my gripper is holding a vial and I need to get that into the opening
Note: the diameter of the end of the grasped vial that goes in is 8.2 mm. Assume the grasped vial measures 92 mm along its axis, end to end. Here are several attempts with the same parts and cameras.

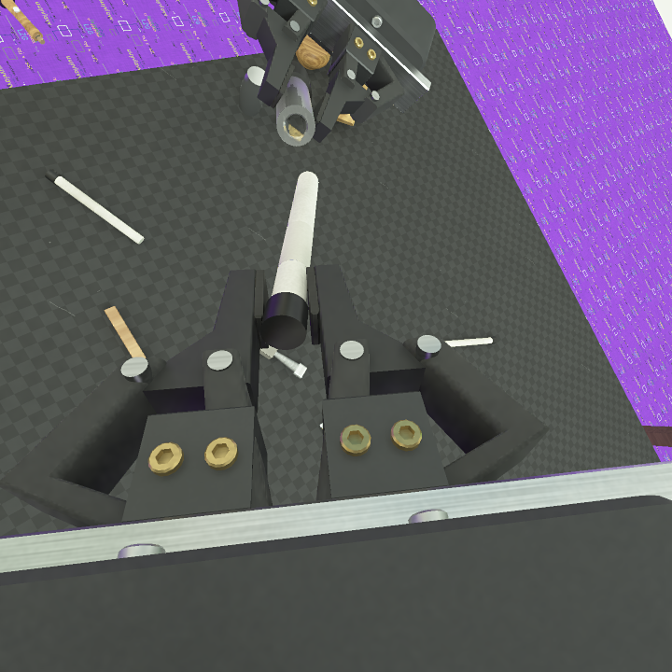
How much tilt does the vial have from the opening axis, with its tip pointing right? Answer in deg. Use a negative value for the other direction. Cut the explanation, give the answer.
6
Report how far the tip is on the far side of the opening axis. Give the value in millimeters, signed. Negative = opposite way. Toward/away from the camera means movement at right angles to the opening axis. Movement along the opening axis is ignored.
10.3
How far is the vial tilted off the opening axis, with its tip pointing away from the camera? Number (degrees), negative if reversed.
7
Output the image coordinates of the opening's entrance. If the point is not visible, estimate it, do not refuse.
(296, 126)

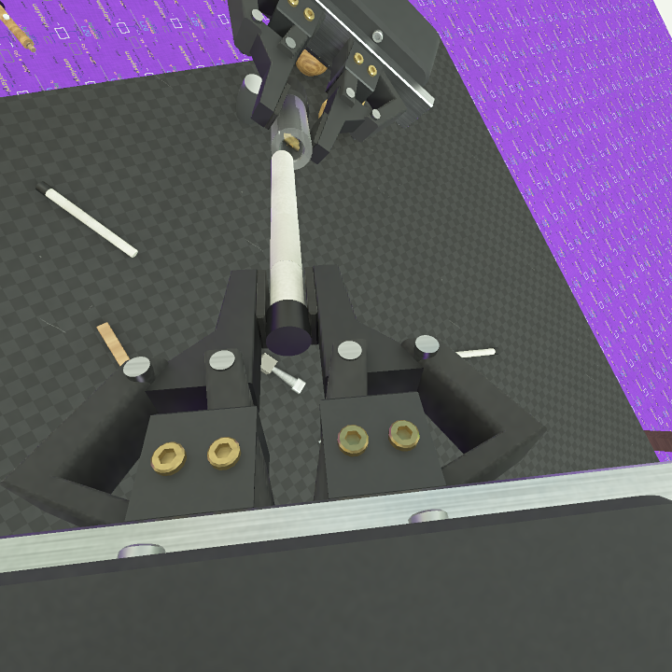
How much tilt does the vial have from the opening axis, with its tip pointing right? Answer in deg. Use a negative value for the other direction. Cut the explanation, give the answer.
0
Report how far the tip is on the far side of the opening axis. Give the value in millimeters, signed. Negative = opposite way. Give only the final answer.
-0.8
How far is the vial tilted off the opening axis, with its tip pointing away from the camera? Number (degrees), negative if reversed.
0
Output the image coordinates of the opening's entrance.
(291, 149)

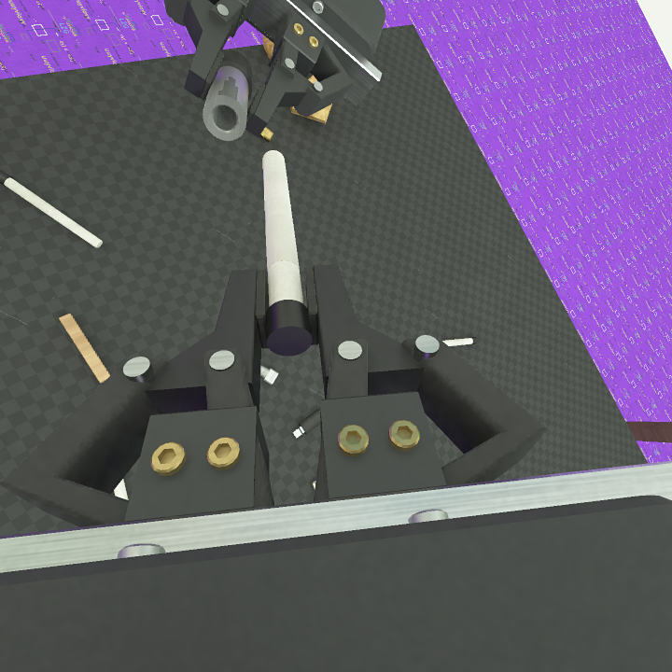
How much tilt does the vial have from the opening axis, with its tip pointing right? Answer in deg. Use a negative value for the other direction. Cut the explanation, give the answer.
-1
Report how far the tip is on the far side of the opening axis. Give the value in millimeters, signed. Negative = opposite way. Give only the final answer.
4.4
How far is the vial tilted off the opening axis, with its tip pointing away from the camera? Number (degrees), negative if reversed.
0
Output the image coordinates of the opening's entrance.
(224, 118)

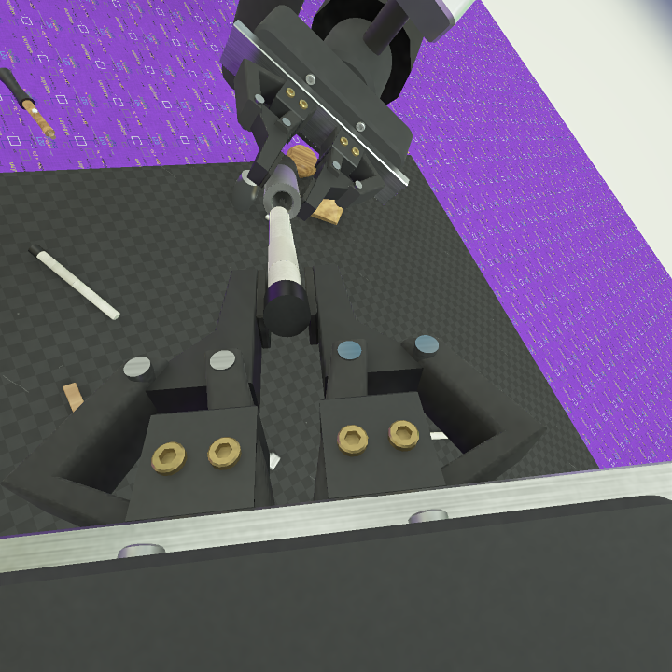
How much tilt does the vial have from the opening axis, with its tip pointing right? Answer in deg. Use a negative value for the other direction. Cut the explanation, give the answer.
-1
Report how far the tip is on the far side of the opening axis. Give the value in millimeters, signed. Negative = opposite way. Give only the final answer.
1.9
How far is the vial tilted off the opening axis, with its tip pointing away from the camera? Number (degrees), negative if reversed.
4
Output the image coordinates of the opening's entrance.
(282, 202)

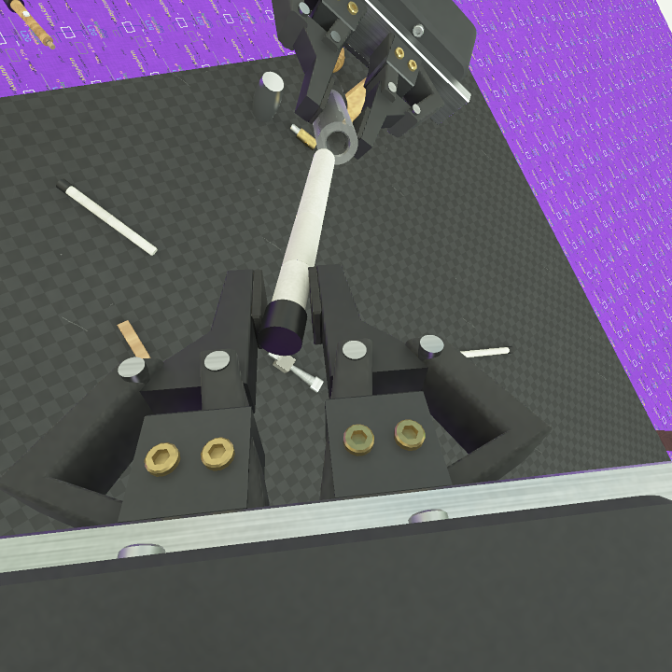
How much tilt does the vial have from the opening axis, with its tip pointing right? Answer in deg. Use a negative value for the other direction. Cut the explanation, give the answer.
11
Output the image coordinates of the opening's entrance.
(337, 144)

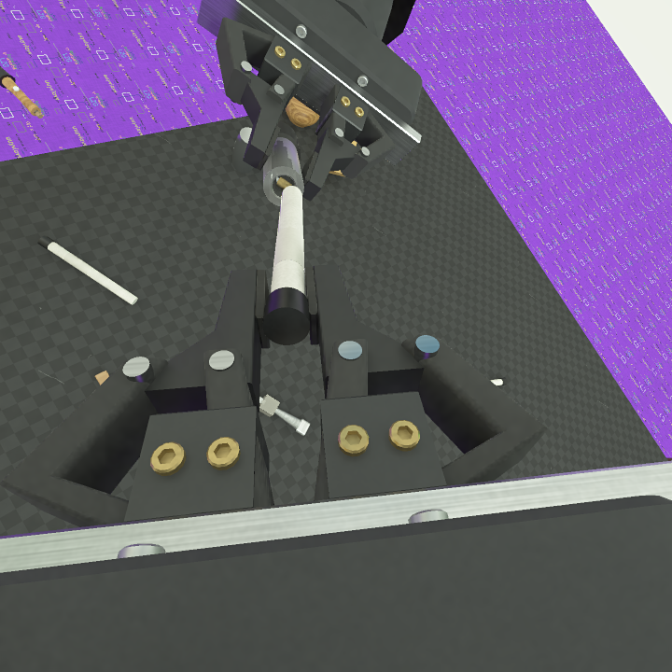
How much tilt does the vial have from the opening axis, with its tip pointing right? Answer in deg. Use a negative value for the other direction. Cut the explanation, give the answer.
3
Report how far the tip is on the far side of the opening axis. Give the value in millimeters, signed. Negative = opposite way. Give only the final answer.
2.2
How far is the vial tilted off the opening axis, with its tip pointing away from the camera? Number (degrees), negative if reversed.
5
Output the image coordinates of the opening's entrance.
(283, 187)

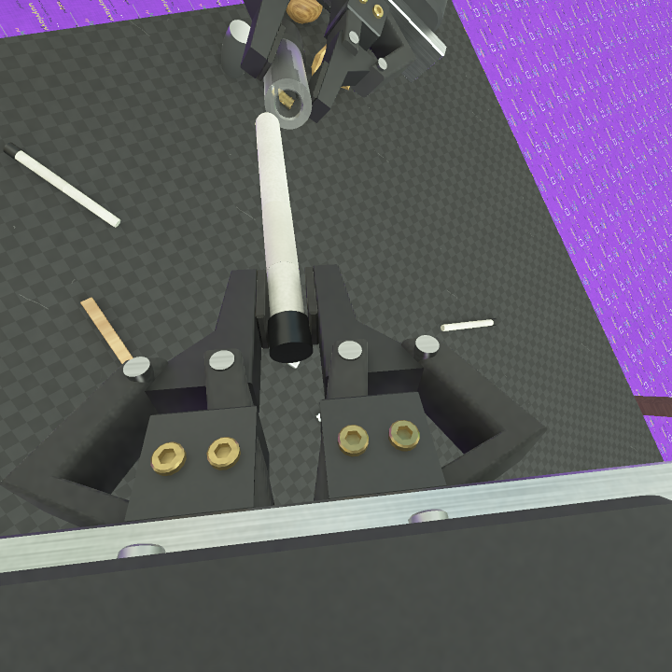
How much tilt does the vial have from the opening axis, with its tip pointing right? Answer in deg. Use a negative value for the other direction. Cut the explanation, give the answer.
-2
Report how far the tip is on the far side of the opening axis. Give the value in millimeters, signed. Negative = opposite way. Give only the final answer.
3.6
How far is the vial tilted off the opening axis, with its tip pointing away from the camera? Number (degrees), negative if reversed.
-6
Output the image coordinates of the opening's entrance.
(288, 105)

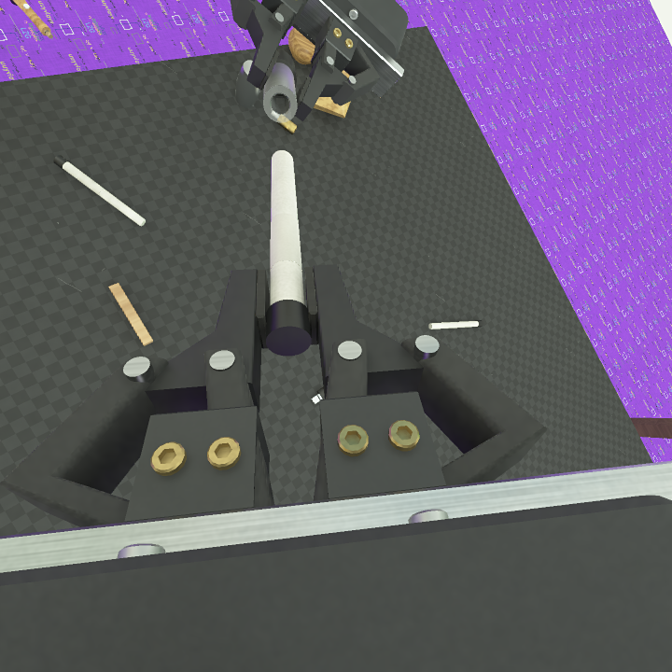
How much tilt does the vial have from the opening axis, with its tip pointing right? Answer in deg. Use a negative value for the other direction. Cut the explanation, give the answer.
0
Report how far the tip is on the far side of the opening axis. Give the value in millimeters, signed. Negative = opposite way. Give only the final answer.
0.0
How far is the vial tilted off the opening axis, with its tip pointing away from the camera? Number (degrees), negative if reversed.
0
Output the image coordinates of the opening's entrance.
(280, 104)
